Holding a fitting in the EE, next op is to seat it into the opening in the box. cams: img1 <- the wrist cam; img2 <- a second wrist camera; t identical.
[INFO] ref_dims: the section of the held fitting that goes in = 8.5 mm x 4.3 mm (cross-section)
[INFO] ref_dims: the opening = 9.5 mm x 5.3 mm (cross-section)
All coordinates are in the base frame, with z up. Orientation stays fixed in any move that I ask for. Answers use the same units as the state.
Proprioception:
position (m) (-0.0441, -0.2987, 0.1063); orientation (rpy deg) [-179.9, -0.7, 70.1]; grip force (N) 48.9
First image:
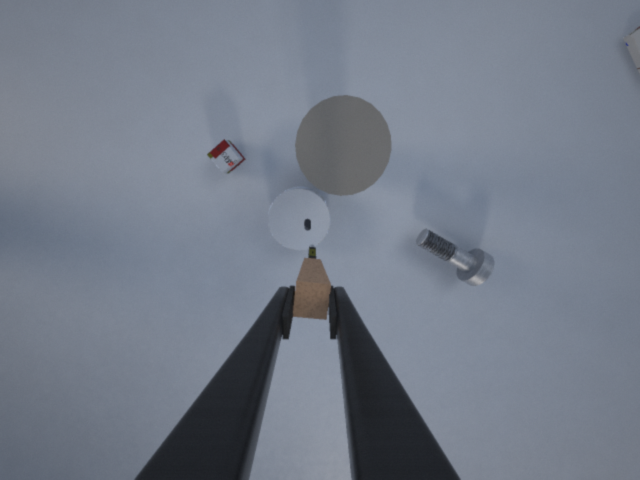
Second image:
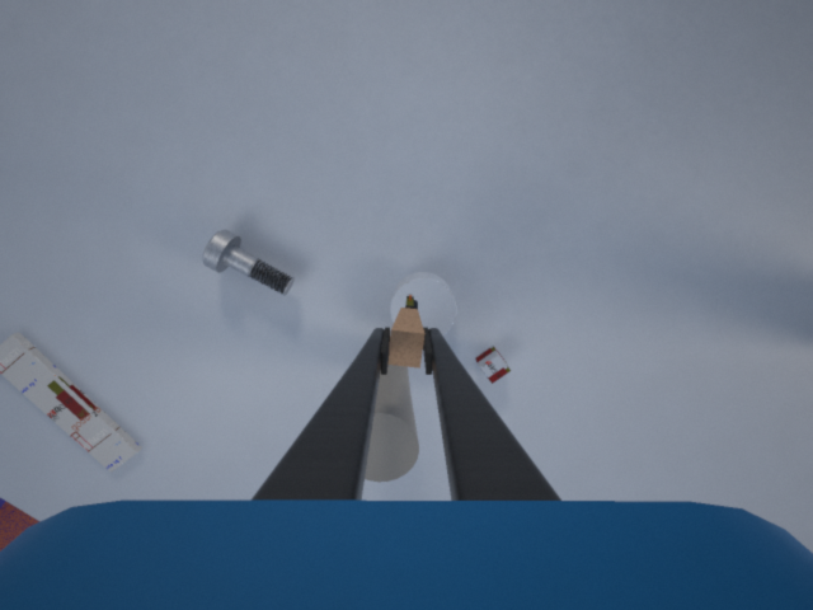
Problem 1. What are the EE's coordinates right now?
(-0.0441, -0.2987, 0.1063)

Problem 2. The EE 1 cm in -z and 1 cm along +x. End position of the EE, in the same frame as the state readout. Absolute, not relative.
(-0.0341, -0.2987, 0.0963)
